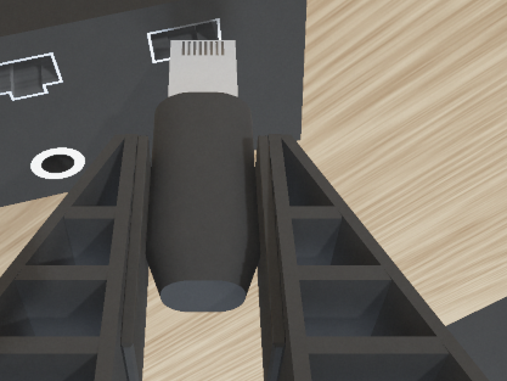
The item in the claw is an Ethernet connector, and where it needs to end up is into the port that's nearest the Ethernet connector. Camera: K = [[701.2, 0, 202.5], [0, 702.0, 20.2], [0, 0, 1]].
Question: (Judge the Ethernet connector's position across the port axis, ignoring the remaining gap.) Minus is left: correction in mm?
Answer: -2.6 mm

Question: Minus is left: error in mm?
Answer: 2.6 mm

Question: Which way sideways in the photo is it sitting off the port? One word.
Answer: right

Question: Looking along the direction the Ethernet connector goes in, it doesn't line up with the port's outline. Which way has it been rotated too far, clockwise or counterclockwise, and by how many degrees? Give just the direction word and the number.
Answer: clockwise 5

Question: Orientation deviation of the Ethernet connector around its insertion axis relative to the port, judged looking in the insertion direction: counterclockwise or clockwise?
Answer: clockwise

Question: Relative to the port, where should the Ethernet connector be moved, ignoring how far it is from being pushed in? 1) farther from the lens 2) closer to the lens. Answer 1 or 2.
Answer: 2

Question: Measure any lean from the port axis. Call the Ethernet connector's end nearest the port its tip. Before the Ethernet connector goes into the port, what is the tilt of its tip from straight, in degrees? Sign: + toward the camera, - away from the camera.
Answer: -5°

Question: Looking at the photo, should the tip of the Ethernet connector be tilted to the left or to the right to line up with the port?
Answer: To the left.

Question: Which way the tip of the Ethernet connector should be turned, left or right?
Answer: It should be turned to the left.

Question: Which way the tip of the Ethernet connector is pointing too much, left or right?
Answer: It points too much to the right.
